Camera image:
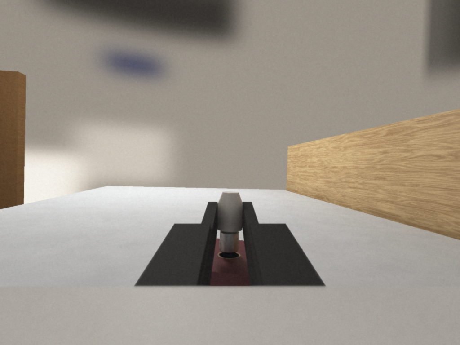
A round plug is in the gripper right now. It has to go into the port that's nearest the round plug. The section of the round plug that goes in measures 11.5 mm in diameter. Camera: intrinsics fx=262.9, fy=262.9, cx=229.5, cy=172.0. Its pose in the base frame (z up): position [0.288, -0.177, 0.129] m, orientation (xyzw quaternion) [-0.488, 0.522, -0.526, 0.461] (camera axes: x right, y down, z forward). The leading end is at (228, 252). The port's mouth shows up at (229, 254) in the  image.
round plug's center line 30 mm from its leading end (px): (230, 202)
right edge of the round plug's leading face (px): (235, 252)
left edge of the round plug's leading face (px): (222, 251)
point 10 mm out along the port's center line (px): (229, 238)
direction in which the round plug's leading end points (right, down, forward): [-0.03, 1.00, 0.02]
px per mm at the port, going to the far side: 0.6
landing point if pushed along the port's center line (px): (228, 254)

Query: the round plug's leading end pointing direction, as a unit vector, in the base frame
[0.00, 0.00, -1.00]

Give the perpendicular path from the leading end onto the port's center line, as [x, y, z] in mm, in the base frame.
[0.1, -0.2, 0.0]

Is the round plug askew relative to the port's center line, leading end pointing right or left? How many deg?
0°

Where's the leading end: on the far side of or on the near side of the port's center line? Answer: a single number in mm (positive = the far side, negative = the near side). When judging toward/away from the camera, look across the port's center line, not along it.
-0.1

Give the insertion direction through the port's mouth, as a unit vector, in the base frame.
[0.00, 0.00, -1.00]
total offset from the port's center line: 0.2 mm
